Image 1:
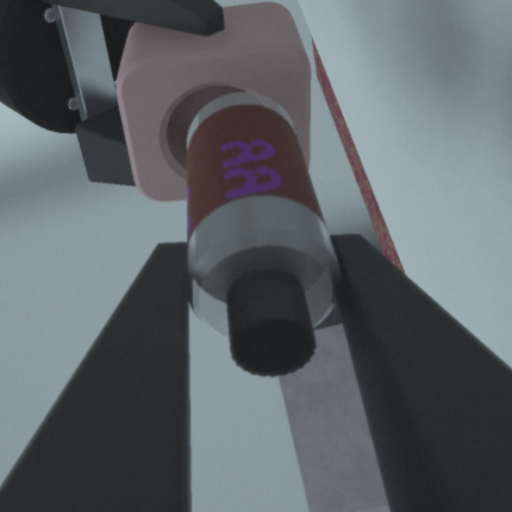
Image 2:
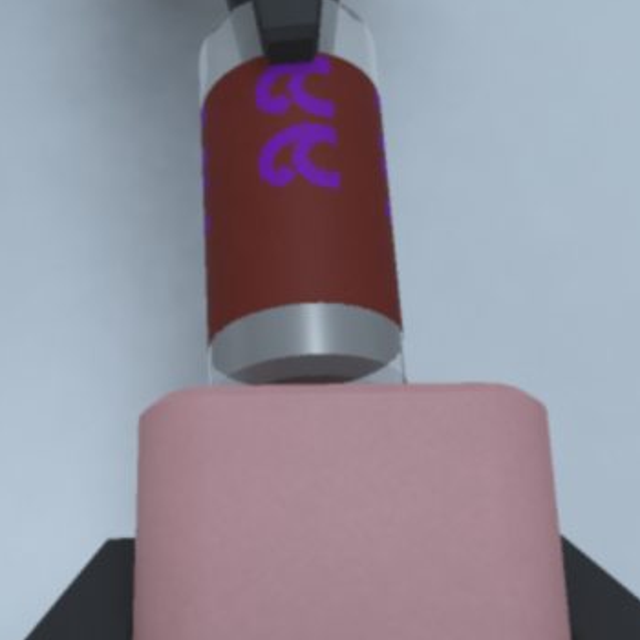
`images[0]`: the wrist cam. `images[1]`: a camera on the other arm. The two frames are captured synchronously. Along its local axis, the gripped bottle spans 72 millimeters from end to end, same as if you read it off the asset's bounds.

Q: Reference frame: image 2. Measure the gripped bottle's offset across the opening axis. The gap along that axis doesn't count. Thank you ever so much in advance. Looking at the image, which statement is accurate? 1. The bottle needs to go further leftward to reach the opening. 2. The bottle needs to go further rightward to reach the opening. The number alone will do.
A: 2
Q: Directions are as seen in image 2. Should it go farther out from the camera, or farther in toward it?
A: Farther in toward the camera, 5 mm.
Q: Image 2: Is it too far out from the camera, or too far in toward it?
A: Too far out from the camera, 5 mm.
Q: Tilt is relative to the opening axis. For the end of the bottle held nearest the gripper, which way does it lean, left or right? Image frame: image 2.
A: left
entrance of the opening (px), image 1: (219, 138)
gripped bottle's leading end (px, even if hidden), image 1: (240, 139)
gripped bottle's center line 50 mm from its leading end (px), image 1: (259, 261)
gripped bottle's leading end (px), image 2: (309, 410)
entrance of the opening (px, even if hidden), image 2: (343, 455)
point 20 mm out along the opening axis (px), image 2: (337, 316)
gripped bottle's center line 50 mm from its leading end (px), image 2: (289, 108)
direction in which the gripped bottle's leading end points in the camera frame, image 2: [0.04, 0.96, -0.29]
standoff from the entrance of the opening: 8 mm
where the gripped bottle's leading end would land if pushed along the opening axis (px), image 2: (310, 468)
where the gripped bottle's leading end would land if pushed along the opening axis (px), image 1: (238, 123)
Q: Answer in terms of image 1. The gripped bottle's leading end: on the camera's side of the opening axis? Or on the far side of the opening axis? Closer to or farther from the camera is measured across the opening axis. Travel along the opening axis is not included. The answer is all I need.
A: camera's side
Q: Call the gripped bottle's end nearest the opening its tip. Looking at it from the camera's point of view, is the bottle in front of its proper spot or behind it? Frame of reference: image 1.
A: front
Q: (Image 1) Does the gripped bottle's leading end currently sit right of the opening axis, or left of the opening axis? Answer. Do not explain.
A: right
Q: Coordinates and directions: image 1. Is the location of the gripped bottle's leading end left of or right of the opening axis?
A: right
